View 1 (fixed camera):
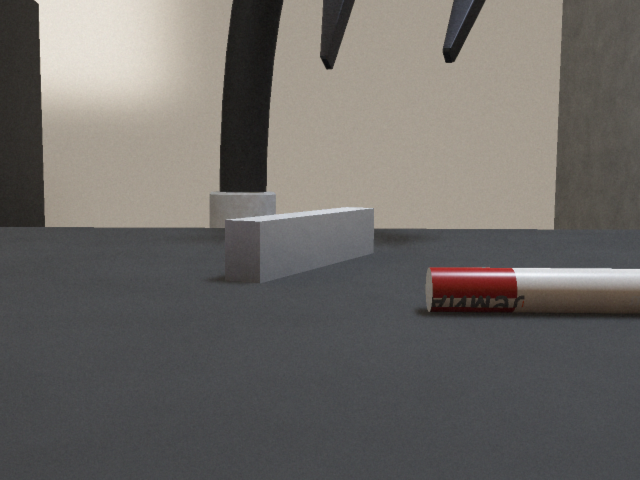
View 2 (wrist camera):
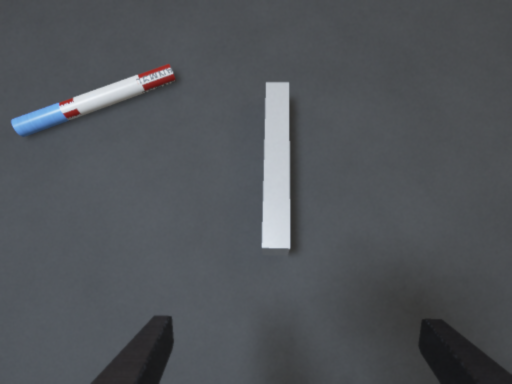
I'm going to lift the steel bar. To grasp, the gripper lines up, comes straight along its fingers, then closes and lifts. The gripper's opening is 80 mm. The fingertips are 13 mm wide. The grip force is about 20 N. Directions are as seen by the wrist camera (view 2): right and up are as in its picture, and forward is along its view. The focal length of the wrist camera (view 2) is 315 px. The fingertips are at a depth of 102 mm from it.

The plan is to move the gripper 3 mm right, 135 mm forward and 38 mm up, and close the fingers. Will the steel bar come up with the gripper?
Yes
